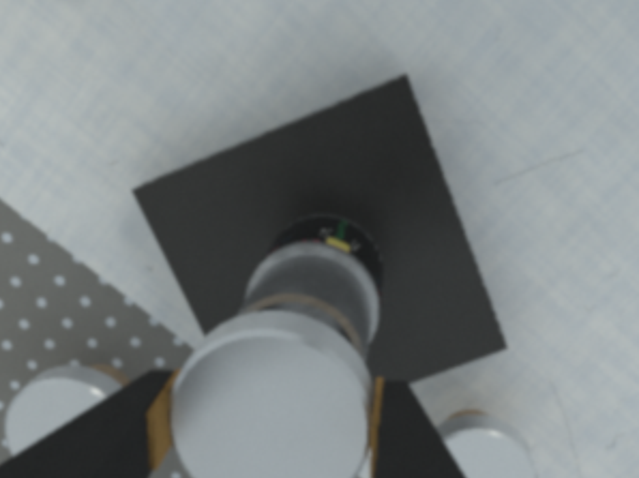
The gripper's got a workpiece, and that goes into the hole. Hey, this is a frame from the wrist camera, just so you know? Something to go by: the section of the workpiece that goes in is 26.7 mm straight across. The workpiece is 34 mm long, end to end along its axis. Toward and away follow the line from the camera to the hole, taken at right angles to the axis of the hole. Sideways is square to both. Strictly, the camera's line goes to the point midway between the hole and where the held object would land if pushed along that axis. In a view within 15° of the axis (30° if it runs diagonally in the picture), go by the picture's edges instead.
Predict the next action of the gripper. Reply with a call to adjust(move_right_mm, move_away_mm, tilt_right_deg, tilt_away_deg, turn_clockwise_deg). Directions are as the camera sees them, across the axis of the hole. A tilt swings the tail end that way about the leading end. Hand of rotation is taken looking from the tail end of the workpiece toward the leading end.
adjust(0.3, 0.1, 0, 0, 0)
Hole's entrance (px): (293, 362)
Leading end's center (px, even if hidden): (292, 362)
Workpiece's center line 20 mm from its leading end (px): (279, 398)
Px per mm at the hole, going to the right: 4.7
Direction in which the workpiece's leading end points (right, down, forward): [0.02, -0.39, 0.92]
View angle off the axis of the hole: 22°
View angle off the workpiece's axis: 22°
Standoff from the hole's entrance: 0.2 mm
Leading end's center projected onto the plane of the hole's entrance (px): (292, 361)
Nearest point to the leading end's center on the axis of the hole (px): (293, 363)
